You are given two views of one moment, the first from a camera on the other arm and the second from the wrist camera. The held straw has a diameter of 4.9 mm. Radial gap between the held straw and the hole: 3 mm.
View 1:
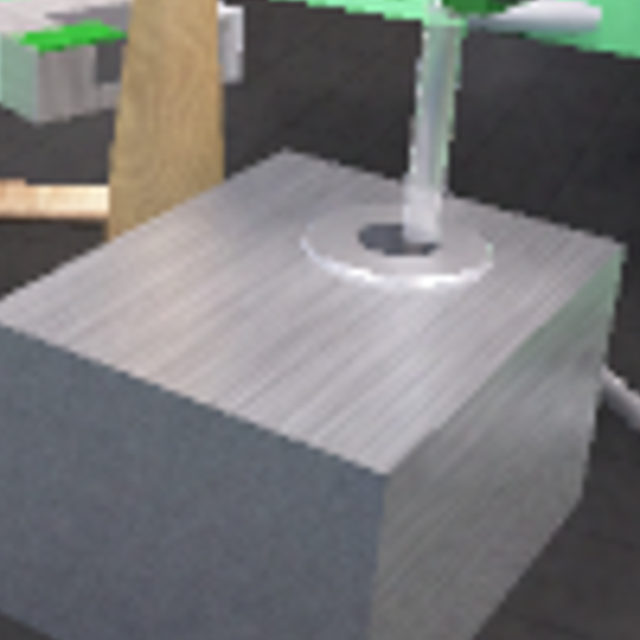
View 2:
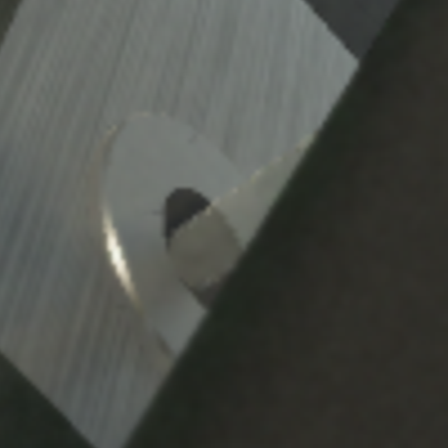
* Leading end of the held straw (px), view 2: [189, 259]
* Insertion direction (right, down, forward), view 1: [-0.05, 0.92, 0.38]
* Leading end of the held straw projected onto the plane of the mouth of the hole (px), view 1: [419, 236]
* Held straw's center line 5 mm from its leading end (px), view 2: [239, 224]
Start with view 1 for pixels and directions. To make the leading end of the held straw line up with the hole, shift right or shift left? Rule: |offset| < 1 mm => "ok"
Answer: Left
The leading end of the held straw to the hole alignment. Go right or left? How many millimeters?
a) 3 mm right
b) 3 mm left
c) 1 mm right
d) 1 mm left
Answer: b
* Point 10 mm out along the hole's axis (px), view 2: [305, 183]
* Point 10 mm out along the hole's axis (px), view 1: [405, 170]
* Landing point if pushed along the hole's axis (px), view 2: [187, 261]
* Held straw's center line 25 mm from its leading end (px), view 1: [440, 58]
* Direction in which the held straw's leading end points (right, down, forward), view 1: [-0.05, 0.92, 0.38]
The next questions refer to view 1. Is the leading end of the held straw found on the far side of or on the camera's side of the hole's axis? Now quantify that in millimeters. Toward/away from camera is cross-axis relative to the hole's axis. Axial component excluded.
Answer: Far side, 2 mm
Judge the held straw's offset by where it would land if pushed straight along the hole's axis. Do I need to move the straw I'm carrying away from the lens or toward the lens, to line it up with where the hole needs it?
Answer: I need to move it toward the lens.
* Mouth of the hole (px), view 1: [397, 239]
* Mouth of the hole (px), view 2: [207, 252]
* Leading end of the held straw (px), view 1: [419, 235]
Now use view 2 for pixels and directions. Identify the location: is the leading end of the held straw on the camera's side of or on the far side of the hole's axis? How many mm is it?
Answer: Camera's side, 3 mm
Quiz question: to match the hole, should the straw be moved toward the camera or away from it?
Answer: Away from it
